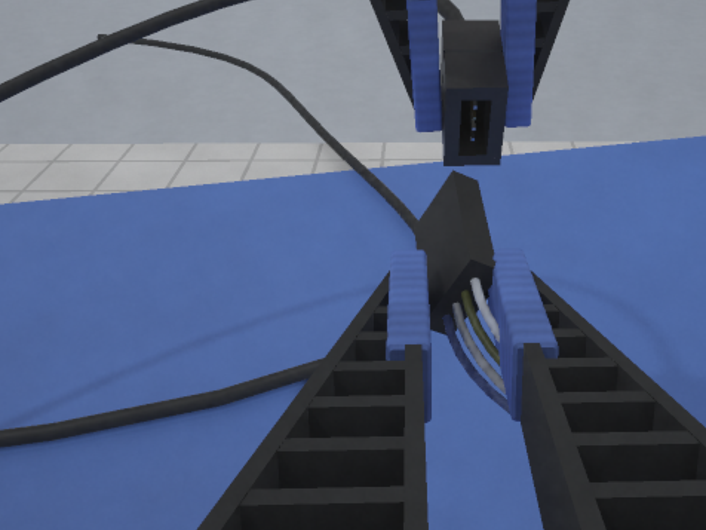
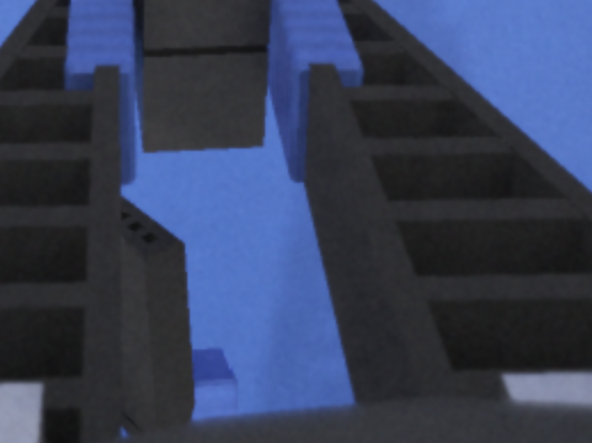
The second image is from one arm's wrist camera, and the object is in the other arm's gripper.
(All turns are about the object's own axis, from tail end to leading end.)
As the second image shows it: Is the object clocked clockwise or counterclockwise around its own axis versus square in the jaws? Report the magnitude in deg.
29 deg counterclockwise
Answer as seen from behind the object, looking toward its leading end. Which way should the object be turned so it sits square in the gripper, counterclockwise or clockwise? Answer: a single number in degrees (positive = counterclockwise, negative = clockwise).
29
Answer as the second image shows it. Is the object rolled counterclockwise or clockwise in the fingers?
counterclockwise
